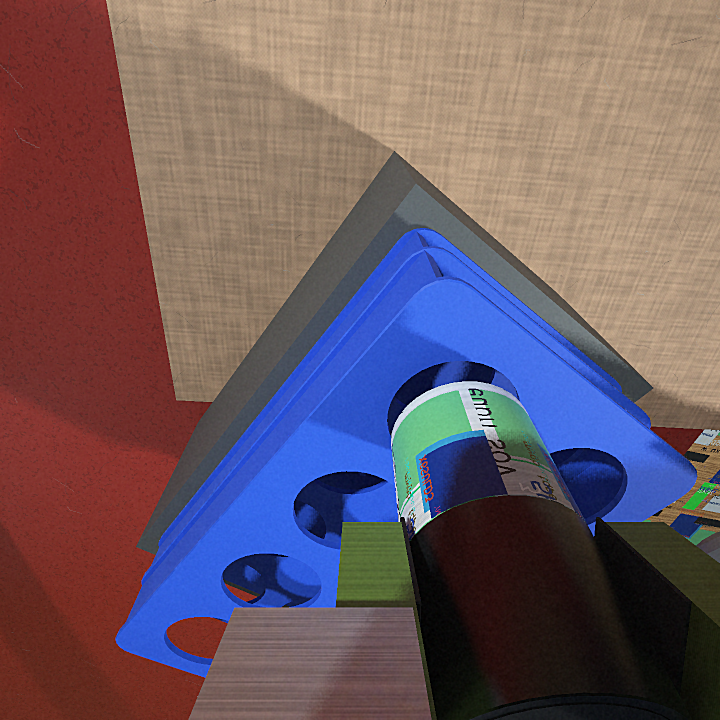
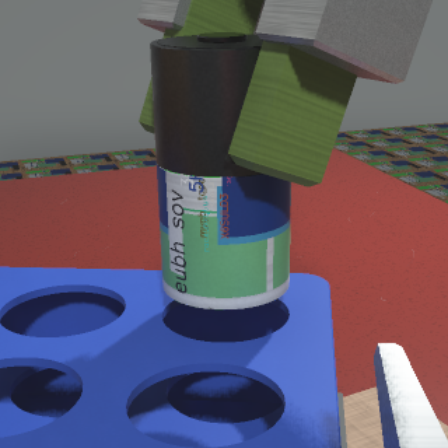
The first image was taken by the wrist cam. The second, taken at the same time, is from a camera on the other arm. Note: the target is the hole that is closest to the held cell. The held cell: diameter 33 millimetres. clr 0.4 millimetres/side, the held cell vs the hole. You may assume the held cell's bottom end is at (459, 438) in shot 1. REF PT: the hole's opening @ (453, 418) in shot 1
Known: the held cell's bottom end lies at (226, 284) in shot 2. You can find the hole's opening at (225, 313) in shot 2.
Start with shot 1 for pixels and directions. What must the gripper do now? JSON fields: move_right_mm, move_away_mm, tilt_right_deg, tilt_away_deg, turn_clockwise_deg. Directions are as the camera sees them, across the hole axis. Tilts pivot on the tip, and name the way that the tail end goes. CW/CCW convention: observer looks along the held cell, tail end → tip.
{"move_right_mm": -0.1, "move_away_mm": 0.3, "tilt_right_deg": 0, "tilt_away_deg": 0, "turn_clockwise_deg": 0}
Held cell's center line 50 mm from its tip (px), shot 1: (527, 663)
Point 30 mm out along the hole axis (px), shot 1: (480, 510)
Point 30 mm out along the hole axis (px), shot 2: (223, 204)
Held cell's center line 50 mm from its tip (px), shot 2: (222, 89)
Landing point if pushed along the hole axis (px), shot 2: (226, 313)
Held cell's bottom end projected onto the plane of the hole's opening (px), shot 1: (453, 417)
